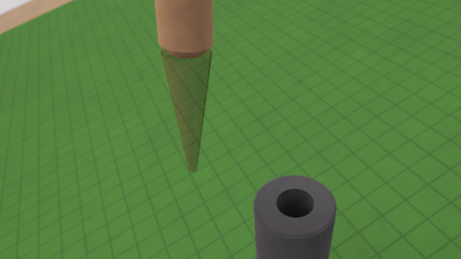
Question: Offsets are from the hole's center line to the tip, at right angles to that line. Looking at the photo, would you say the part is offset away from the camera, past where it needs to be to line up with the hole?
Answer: No
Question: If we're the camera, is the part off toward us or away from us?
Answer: toward us
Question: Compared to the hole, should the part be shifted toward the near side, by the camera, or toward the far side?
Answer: Toward the far side, 1.1 mm.
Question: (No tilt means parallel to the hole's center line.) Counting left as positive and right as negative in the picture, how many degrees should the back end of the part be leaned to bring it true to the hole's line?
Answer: 5°
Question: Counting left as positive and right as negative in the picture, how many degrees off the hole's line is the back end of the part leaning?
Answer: -5°
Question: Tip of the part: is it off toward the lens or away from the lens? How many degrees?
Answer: Toward the lens, 5°
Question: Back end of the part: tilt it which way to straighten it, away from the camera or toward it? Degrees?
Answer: Toward the camera, 5°
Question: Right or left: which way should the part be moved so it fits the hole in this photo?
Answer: right
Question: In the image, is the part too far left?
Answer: Yes
